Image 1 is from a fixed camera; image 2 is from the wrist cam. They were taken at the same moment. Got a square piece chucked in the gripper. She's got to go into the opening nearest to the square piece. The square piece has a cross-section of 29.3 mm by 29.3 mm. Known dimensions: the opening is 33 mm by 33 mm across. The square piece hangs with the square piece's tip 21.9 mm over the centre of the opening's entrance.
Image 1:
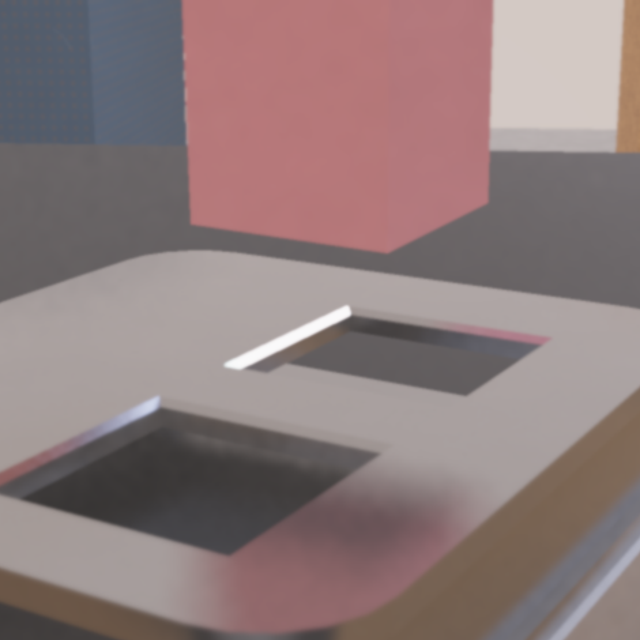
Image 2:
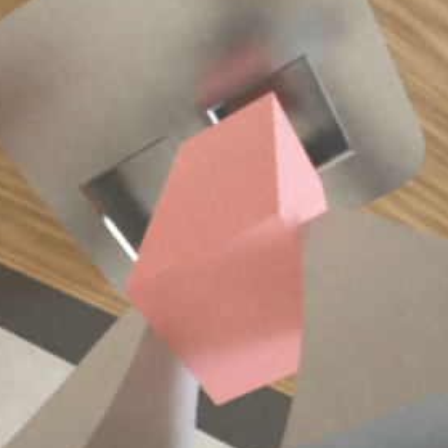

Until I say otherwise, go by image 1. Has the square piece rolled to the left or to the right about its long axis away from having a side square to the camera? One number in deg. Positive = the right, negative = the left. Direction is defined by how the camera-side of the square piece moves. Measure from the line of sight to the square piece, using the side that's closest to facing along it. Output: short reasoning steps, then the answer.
Across its tip, its midline runs from x=252, y=201 to x=441, y=226
Square to the camera, that would run from x=234, y=213 to x=451, y=212
So it's rolled about 30° to the left
=> -30
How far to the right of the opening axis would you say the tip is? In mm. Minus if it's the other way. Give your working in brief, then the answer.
Tip at x=342, y=213, opening at x=393, y=351
Gap along the axis ≈ 21.9 mm
Pushed straight in, it lands at x=343, y=367
Its miss has a component of 49.9 px to the left
Scale that way ≈ 7.07 px/mm
Offset = 49.9 / 7.07 = 7.1 mm
=> -7.1
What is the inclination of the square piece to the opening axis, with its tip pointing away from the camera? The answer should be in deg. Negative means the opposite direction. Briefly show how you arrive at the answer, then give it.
If it were straight, the square piece would be seen about 78° from end-on
It's seen about 76° from end-on
Its rear end leans 78 - 76 = 2° nearer to the camera, so its tip points further from the camera
=> +2
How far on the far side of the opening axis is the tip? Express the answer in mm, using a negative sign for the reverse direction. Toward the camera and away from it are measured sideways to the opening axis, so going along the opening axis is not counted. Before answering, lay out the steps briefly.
Image 1: tip at x=342, y=213, opening at x=393, y=351
Image 2: tip at x=252, y=162, opening at x=283, y=132
Let g be the gap along the axis, d the offset away from image 1's camera, and s the offset to the right in image 1
s ≈ -7.1 mm
In image 1 it looks 18.5 mm out along the axis: 0.95 g + 0.3 d + 0.01 s = 18.5
In image 2 it looks 6.6 mm out along the axis: 0.27 g - 0.7 d + 0.66 s = 6.6
Solving: g = 22.0 mm, d = -7.7 mm
=> -7.7
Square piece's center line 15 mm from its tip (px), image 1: x=342, y=102
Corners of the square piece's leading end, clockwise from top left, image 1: x=190, y=224, x=306, y=180, x=488, y=202, x=387, y=253
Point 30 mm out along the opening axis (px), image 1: x=395, y=143
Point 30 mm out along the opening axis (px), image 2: x=289, y=162
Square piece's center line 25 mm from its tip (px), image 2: x=250, y=198
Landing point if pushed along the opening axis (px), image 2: x=251, y=140
